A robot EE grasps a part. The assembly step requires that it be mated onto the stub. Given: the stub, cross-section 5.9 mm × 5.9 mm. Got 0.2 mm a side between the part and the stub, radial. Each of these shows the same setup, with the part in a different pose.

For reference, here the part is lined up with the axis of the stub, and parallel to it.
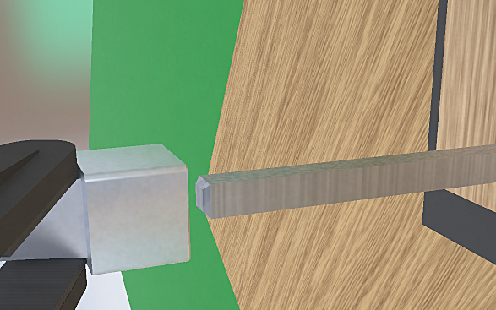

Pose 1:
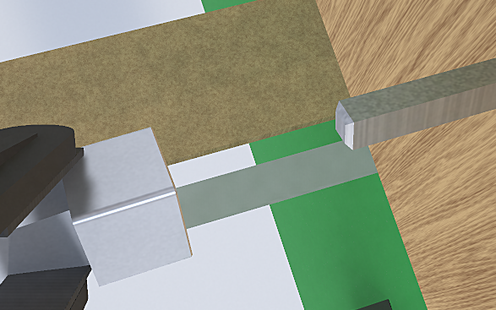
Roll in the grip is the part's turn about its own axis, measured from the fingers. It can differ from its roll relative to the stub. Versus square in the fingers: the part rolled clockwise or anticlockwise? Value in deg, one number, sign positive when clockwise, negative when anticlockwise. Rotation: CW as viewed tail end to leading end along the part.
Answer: 26

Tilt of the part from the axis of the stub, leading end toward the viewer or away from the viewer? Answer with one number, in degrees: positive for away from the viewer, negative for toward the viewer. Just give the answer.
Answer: -1

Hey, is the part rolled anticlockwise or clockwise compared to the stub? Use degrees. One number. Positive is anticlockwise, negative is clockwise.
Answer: 1

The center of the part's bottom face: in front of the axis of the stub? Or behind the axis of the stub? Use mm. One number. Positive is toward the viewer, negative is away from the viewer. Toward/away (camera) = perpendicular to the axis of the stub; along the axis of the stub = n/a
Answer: -3

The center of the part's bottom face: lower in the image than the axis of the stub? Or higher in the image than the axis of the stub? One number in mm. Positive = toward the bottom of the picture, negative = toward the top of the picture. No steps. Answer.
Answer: 3

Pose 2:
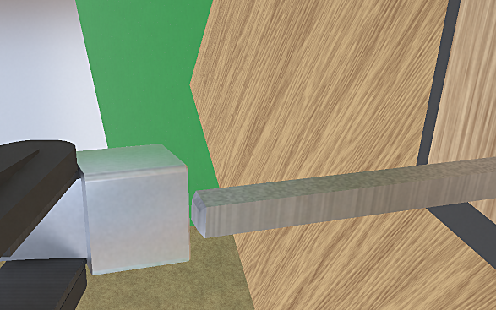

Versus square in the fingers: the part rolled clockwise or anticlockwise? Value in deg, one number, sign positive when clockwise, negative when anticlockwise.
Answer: 0

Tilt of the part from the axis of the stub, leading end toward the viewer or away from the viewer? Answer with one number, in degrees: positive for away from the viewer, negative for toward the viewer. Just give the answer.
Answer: 0

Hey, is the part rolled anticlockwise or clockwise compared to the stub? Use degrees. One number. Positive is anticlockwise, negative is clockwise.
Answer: 12

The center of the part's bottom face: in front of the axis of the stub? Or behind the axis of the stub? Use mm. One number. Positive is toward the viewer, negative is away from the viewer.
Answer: 1

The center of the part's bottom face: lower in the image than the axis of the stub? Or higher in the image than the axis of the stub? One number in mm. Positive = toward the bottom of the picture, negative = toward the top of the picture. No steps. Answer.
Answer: -3

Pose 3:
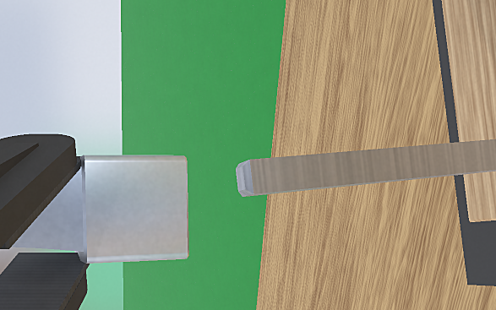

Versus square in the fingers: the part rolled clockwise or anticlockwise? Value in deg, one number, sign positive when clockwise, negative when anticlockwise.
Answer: -17

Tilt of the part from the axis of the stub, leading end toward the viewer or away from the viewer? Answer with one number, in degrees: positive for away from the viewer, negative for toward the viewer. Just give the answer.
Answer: 0

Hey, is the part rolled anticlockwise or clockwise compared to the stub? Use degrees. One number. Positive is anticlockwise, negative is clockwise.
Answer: -4

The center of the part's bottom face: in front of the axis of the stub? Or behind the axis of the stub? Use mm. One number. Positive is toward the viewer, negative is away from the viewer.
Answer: 3

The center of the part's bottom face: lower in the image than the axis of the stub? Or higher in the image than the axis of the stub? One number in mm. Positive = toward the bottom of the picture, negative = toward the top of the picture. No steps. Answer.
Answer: 4
